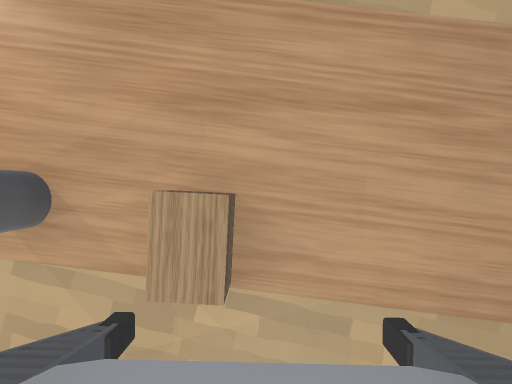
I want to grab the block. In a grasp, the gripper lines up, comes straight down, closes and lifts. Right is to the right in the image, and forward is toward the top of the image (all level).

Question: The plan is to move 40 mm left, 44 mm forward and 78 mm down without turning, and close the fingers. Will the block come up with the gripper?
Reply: Yes

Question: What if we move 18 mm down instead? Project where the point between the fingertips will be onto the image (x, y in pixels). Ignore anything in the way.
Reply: [258, 310]

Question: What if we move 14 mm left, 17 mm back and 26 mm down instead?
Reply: [228, 337]

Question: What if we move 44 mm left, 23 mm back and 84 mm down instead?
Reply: [196, 299]
